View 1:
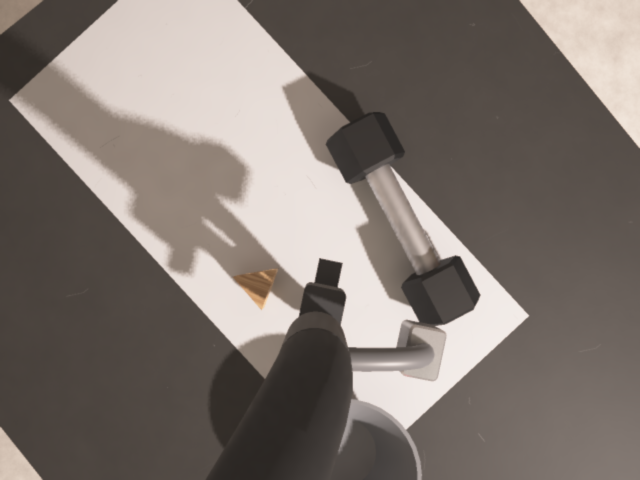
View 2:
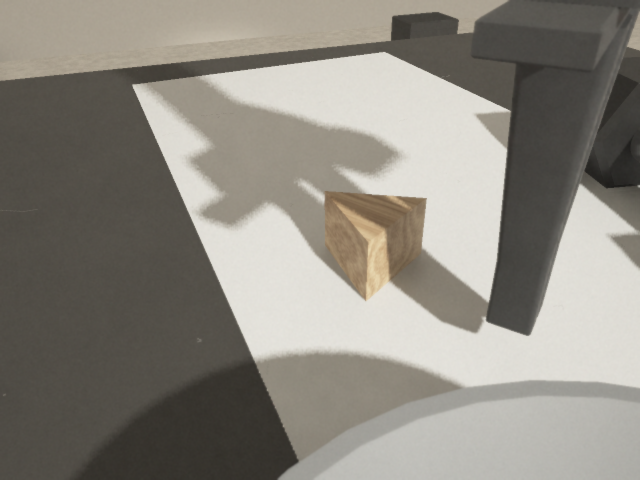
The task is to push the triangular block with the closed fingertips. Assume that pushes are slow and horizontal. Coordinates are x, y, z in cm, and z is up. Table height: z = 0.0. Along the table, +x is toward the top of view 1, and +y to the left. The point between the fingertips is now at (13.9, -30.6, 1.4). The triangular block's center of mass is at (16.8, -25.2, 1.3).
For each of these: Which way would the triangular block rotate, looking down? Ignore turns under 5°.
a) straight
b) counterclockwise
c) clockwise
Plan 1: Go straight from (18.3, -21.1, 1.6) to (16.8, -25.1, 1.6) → a
